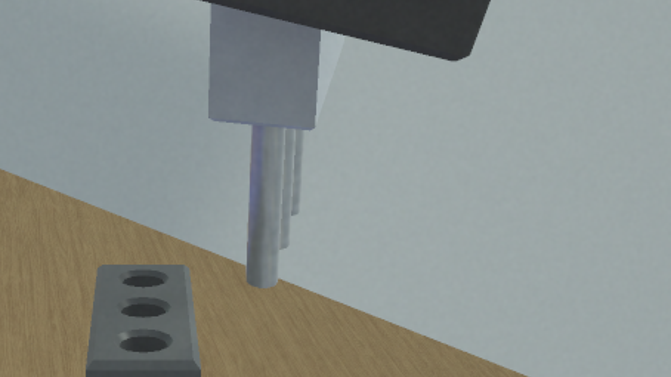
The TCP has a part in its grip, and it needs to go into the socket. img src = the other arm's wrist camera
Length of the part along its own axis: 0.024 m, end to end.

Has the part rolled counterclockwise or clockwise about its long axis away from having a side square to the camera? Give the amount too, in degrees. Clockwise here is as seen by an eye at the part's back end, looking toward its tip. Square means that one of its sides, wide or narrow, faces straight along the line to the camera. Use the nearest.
8° clockwise

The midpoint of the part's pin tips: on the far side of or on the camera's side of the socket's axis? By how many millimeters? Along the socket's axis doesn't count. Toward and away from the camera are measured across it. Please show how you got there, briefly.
Tip at (274, 242), socket at (143, 307)
Gap along the axis ≈ 1.4 mm
Pushed straight in, it lands at (273, 262)
Its miss has a component of 46.8 px away from the camera
Scale that way ≈ 5.45 px/mm
Offset = 46.8 / 5.45 = 8.6 mm
=> 8.6 mm to the far side

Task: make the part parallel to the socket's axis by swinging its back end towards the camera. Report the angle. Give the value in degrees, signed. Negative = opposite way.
-10

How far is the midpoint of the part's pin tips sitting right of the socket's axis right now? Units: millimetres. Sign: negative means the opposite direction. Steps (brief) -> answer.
Tip at (274, 242), socket at (143, 307)
Gap along the axis ≈ 1.4 mm
Pushed straight in, it lands at (273, 262)
Its miss has a component of 129.6 px right
Scale that way ≈ 15.84 px/mm
Offset = 129.6 / 15.84 = 8.2 mm
=> 8.2

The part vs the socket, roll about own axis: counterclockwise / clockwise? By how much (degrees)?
15° clockwise
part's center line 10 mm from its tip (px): (281, 102)
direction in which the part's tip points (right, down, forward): [0.00, 0.93, 0.37]
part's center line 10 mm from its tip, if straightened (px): (278, 94)
